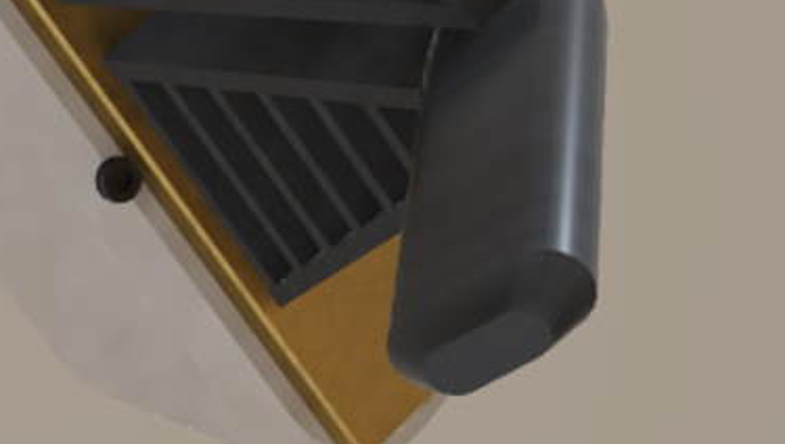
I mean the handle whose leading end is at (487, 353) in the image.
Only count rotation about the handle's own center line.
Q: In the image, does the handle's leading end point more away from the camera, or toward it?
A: toward
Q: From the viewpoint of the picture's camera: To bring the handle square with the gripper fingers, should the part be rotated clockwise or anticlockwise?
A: clockwise
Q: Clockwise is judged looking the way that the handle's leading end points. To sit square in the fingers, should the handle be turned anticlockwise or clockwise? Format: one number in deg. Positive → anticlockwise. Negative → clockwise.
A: 4.7
